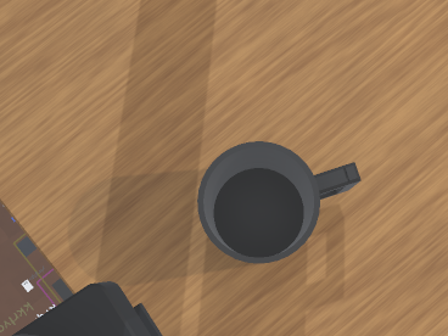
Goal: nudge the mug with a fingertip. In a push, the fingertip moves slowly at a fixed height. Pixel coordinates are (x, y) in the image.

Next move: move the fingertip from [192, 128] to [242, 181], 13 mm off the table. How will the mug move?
It slides along with almost no turn.
